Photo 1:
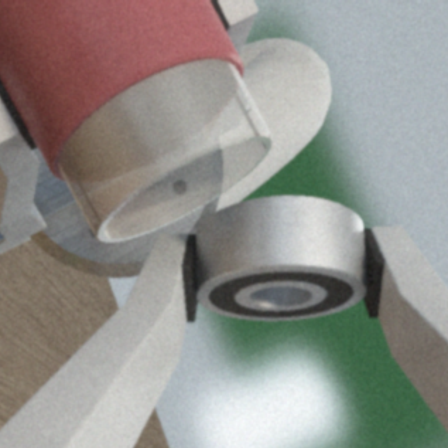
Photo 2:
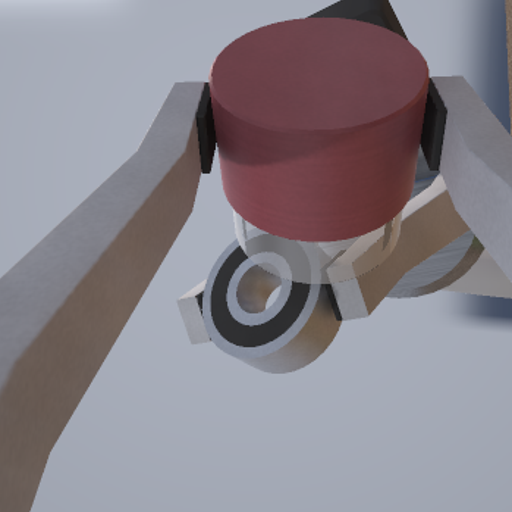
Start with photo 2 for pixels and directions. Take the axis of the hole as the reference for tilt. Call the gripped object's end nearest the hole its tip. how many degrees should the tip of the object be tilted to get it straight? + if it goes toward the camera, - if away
-13°

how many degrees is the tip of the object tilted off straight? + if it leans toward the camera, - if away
+13°

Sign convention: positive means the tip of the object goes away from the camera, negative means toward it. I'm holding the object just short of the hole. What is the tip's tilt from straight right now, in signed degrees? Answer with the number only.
-13

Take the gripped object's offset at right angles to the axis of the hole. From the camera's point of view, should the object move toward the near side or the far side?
Toward the far side.

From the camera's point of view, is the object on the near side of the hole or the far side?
The near side.

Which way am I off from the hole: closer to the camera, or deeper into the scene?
Closer to the camera.

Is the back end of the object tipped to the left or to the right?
right

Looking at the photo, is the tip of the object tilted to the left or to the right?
To the left.

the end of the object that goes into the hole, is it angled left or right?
left

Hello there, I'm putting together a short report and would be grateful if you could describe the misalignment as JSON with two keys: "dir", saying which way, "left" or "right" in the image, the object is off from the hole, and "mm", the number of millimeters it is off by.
{"dir": "left", "mm": 14.0}
